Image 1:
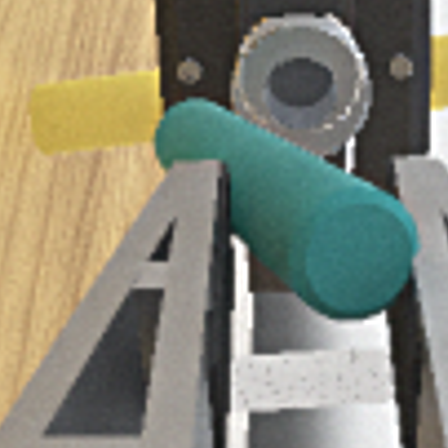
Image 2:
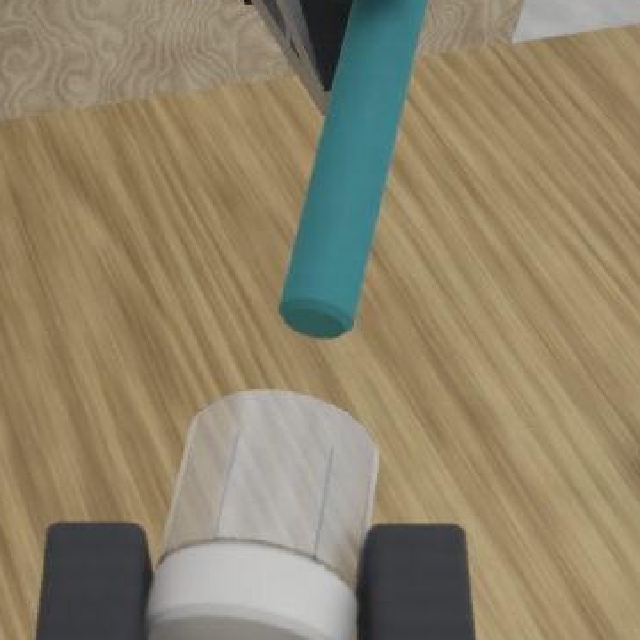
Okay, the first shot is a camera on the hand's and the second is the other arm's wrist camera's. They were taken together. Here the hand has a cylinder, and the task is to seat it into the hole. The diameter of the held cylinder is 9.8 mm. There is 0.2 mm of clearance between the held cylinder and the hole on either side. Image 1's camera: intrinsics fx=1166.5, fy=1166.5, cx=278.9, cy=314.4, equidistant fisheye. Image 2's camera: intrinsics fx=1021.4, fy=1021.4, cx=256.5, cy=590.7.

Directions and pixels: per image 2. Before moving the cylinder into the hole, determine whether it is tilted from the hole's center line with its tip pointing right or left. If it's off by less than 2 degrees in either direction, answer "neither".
left
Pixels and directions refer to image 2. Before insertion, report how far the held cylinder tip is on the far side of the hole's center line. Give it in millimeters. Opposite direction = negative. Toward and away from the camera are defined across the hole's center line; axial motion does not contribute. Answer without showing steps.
13
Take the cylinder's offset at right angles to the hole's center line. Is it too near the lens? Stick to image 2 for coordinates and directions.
No
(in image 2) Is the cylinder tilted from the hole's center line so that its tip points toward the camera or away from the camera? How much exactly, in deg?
away, 16 degrees
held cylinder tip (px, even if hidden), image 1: [193, 140]
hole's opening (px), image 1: [300, 93]
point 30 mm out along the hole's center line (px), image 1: [302, 139]
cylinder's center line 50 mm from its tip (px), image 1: [319, 229]
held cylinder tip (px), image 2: [314, 324]
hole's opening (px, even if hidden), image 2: [283, 448]
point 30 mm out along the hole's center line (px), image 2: [323, 236]
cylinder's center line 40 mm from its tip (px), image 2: [378, 50]
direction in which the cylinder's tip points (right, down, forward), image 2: [-0.23, 0.96, -0.17]
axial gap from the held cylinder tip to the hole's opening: 28 mm
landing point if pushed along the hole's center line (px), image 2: [279, 512]
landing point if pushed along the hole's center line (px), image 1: [209, 96]
